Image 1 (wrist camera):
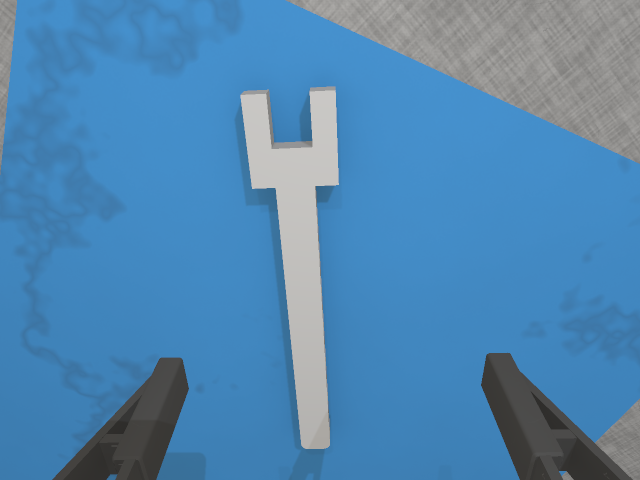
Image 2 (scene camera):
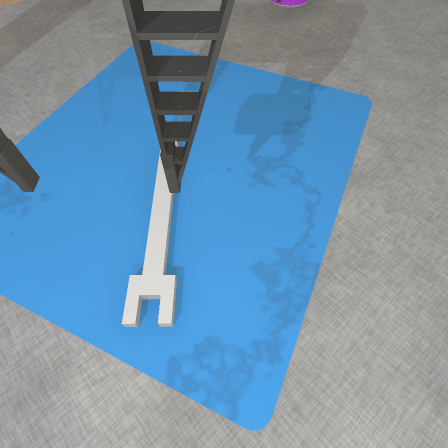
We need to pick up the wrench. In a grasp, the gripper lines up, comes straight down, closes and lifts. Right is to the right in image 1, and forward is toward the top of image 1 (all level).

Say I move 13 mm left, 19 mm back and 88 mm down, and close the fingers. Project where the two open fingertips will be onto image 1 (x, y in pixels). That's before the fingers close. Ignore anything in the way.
[217, 265] and [385, 262]

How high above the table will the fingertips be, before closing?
3 mm

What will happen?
It's held firmly, and lifts cleanly.
